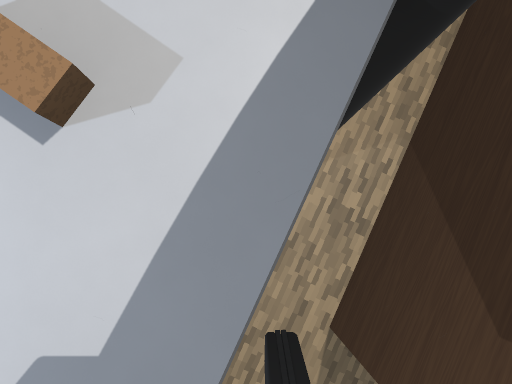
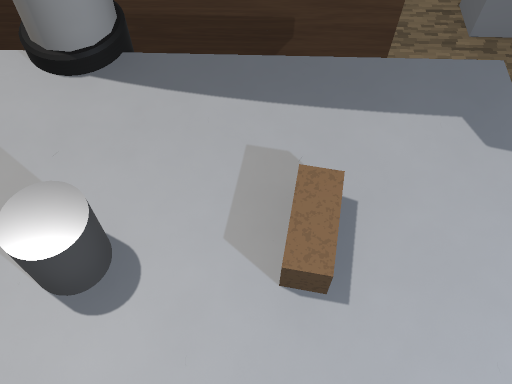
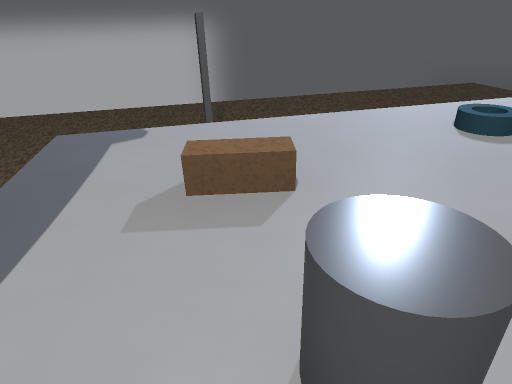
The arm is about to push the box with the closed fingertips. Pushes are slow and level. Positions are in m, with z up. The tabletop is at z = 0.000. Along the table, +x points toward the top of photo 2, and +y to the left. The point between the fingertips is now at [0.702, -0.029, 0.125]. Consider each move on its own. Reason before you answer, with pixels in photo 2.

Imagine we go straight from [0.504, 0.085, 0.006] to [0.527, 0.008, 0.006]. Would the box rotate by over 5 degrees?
Center of mass: [312, 227]
Path: [218, 271] to [334, 239]
Looking along the push, its line passes 0.009 m right of the center of mass.
Pushing on the right turns it counterclockwise.
Answer: Yes.

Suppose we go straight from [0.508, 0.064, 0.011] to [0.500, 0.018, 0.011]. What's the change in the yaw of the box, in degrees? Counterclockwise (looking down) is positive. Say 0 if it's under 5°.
Center of mass: [312, 227]
Path: [251, 262] to [323, 275]
Looking along the push, its line passes 0.030 m right of the center of mass.
Pushing on the right turns it counterclockwise.
Answer: 41

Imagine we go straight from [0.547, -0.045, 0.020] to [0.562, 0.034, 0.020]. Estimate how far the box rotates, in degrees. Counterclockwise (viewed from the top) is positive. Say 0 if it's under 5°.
Center of mass: [312, 227]
Path: [414, 204] to [295, 185]
Looking along the push, its line passes 0.028 m right of the center of mass.
Pushing on the right turns it counterclockwise.
Answer: 38

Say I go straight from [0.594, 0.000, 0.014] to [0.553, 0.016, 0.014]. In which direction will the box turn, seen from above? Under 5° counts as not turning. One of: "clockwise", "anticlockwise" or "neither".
Center of mass: [312, 227]
Path: [338, 151] to [321, 200]
The line of the push goes through the center of mass.
That leaves almost no lever to turn it.
Answer: neither
